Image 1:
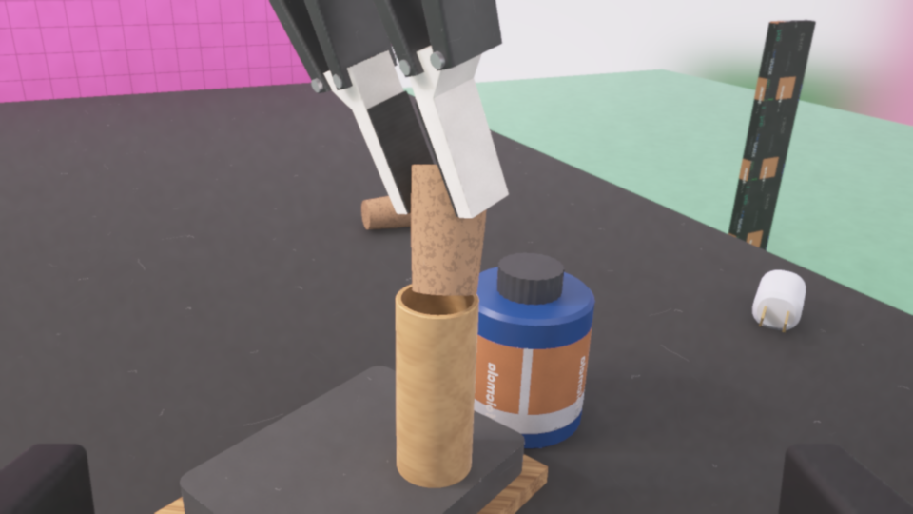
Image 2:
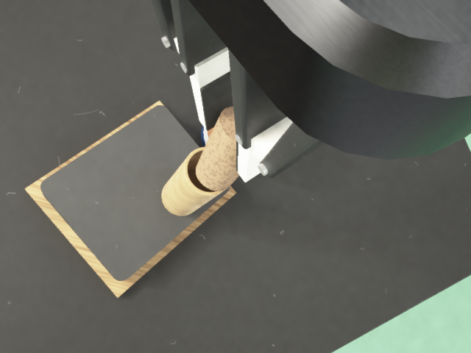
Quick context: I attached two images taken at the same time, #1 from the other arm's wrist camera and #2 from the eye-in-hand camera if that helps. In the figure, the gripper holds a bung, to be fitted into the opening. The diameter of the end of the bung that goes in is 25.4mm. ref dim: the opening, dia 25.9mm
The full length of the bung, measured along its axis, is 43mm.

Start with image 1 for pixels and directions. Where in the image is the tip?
(444, 291)
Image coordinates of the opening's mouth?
(437, 297)
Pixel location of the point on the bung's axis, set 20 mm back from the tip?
(447, 234)
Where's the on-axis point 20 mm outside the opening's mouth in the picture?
(438, 245)
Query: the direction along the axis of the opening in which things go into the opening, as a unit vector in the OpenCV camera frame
[-0.03, 0.92, 0.40]
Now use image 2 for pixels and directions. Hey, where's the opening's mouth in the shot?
(208, 170)
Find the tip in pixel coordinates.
(214, 174)
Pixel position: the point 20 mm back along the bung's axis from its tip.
(227, 153)
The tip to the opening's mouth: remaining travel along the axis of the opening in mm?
4 mm
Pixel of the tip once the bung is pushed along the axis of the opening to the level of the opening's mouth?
(212, 176)
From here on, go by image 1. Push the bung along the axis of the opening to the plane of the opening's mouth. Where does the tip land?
(444, 301)
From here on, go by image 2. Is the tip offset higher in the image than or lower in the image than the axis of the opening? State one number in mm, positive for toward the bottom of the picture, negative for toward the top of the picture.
3
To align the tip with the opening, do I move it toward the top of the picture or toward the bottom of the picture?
Up
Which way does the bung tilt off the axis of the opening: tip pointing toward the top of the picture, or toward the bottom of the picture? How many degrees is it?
Down, 20°
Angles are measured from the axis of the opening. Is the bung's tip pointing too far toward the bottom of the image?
Yes
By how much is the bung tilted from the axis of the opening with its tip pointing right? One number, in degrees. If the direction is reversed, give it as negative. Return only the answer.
-4
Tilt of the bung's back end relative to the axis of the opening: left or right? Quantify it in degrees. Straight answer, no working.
Right, 4°
